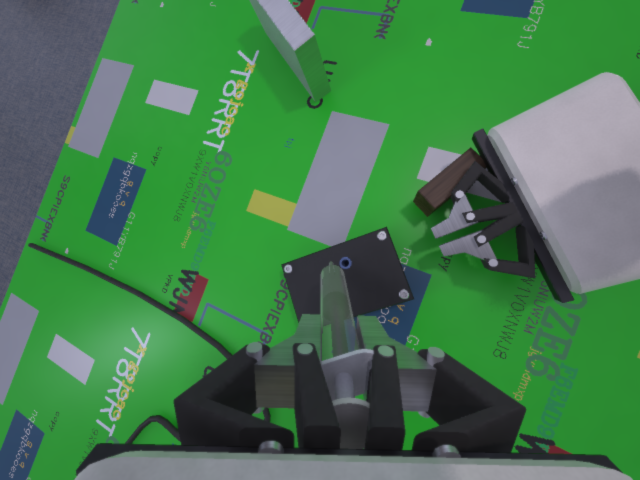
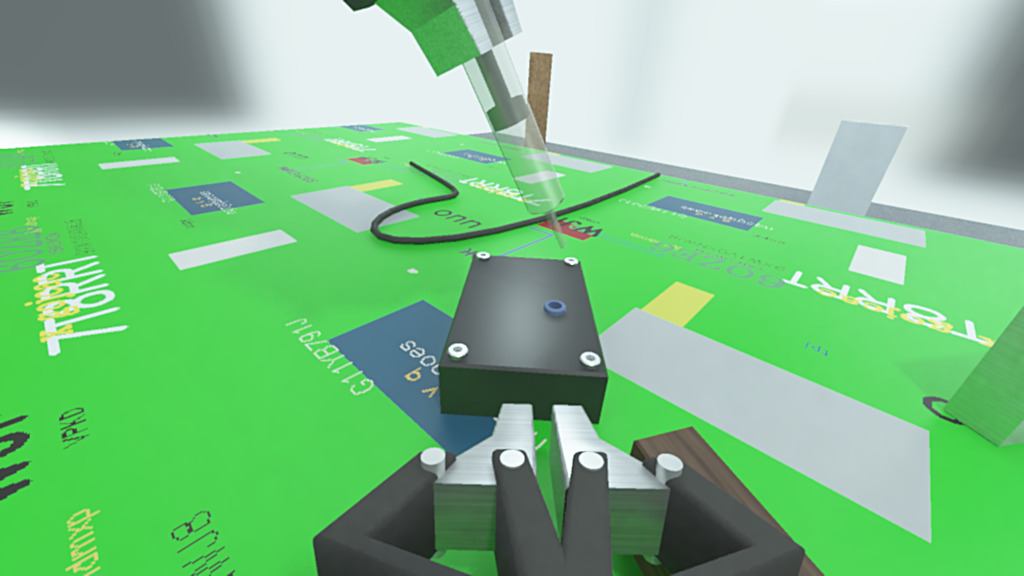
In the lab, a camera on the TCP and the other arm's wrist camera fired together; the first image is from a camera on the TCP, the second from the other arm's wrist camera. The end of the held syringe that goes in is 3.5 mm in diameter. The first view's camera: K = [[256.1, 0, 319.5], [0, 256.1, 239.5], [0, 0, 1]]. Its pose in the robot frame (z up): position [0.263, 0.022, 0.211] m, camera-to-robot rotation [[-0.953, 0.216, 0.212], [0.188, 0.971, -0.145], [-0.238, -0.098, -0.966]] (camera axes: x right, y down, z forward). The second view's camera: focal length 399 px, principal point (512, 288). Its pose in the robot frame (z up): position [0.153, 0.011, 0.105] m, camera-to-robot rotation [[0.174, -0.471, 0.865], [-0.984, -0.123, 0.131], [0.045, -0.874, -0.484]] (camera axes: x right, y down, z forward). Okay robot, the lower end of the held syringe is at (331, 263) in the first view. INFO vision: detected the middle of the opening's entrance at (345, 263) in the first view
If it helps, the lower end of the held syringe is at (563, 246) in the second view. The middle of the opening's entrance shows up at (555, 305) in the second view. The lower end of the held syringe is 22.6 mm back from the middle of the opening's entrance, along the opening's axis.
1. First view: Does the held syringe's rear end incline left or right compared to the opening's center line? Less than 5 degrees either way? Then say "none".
Right
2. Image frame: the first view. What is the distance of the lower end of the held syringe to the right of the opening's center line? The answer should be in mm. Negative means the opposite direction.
-6.0
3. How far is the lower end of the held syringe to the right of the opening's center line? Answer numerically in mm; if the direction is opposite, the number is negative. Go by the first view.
-6.0
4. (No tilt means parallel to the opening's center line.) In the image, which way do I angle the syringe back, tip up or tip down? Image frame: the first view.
Tip down
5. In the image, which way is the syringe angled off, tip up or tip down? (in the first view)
Tip up
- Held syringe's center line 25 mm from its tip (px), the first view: (333, 280)
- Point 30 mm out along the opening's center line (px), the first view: (338, 262)
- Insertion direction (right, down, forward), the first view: [0.24, 0.10, 0.97]
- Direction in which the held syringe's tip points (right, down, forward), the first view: [0.00, -0.30, 0.95]
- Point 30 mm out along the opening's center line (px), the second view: (563, 233)
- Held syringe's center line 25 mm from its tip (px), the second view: (539, 187)
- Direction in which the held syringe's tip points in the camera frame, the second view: [0.41, 0.77, 0.49]
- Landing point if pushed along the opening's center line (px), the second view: (557, 297)
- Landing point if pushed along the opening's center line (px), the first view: (337, 263)
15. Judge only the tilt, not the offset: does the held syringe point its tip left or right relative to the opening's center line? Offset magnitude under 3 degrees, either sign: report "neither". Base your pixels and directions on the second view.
Right
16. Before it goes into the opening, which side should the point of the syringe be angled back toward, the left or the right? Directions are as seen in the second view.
It should be angled back toward the left.
